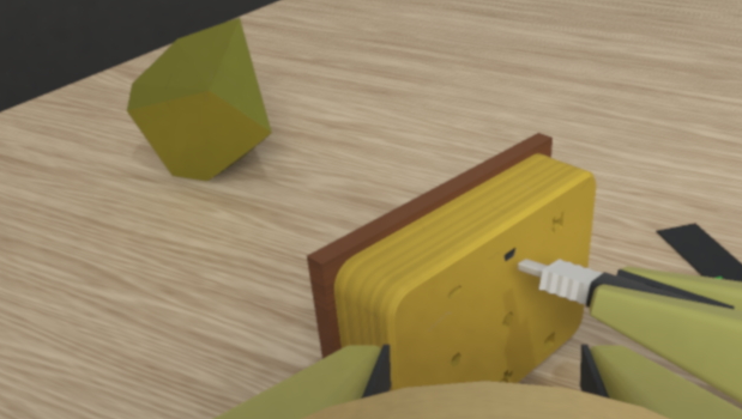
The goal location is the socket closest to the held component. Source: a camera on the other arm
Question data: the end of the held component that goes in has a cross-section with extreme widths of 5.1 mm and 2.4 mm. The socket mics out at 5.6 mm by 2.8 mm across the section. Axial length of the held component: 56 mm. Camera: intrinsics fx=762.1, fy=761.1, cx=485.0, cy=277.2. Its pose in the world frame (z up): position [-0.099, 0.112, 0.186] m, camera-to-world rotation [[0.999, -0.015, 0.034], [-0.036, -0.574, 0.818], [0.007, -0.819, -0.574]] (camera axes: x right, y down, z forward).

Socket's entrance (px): (509, 254)
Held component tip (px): (521, 264)
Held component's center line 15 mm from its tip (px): (568, 280)
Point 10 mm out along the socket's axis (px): (536, 267)
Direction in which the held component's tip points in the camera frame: [-0.86, -0.30, 0.41]
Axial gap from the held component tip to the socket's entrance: 7.4 mm
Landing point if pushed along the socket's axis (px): (501, 255)
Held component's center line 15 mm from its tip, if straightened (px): (564, 284)
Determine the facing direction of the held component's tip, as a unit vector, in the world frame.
[-0.84, 0.54, 0.00]
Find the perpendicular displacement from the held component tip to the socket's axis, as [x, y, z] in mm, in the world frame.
[2.6, 2.9, -1.7]
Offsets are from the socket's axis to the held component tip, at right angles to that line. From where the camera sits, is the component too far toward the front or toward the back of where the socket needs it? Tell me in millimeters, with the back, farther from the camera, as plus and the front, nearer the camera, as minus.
-4.1 mm
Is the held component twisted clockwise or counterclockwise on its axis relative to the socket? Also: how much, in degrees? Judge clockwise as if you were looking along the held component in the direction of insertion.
Can't tell exactly from this view: somewhere between 22.0 degrees clockwise and 11.0 degrees counterclockwise. A closer look or another angle would help.
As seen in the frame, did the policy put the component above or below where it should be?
Below
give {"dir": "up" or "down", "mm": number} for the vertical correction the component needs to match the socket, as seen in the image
{"dir": "up", "mm": 1.2}
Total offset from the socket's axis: 4.3 mm
